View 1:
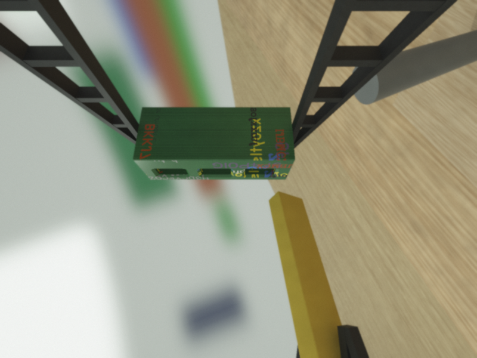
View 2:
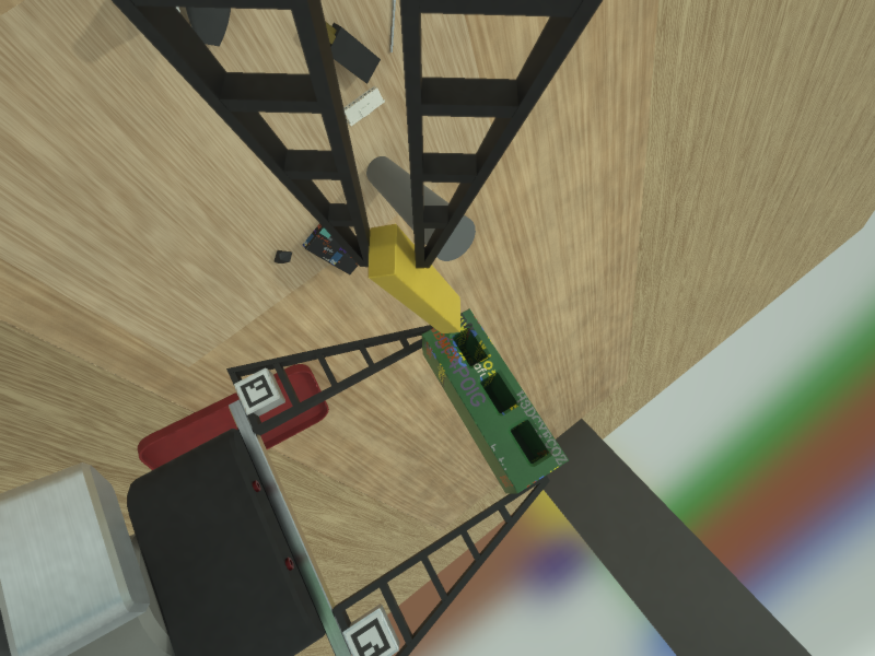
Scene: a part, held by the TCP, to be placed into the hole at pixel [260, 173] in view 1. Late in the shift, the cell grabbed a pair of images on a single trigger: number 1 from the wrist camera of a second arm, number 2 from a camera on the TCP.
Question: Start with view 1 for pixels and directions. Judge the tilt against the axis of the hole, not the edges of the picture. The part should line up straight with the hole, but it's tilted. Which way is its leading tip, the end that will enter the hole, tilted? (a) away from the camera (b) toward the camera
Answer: a
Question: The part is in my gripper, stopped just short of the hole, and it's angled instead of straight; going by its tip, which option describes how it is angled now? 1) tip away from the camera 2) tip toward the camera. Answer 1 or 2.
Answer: 1
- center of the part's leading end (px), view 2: (450, 315)
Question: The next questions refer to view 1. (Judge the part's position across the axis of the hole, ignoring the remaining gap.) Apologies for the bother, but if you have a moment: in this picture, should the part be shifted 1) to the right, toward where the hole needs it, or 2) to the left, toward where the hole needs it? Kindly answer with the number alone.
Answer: 2
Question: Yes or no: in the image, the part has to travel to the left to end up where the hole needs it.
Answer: Yes
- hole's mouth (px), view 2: (469, 346)
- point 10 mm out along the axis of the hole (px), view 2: (471, 339)
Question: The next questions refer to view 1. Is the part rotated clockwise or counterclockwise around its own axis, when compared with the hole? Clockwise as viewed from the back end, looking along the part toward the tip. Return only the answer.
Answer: clockwise
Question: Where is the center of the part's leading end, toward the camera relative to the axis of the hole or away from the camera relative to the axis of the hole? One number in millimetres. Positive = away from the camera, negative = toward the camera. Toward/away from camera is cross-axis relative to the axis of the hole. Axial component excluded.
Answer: -2.0
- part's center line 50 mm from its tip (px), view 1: (311, 301)
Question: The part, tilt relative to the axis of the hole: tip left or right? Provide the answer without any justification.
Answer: left
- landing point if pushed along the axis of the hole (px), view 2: (449, 328)
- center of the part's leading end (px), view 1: (285, 199)
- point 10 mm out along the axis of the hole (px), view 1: (260, 189)
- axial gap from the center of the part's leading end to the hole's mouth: 16.6 mm
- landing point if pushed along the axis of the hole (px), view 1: (283, 170)
